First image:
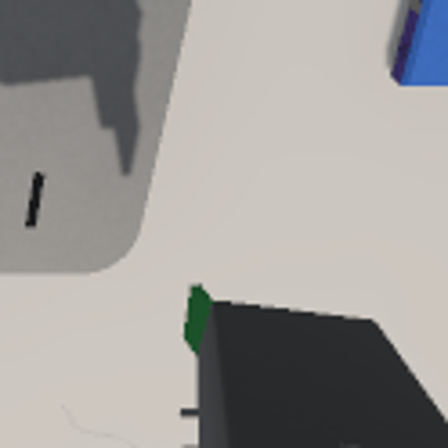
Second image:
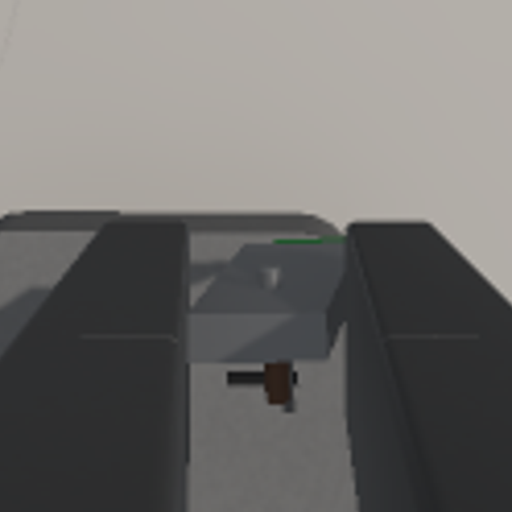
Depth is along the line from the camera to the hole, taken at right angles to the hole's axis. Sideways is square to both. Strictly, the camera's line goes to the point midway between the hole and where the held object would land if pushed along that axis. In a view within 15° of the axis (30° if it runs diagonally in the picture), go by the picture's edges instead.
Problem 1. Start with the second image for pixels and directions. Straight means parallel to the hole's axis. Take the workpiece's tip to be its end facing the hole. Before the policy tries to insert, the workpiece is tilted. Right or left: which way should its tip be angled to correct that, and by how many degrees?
Left, 7 degrees
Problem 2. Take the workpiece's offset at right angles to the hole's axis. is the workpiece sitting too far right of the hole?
yes
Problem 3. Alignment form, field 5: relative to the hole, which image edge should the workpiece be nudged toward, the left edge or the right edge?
Left edge
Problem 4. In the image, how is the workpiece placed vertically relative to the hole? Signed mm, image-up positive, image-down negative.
+13 mm
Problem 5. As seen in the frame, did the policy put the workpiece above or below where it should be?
Above
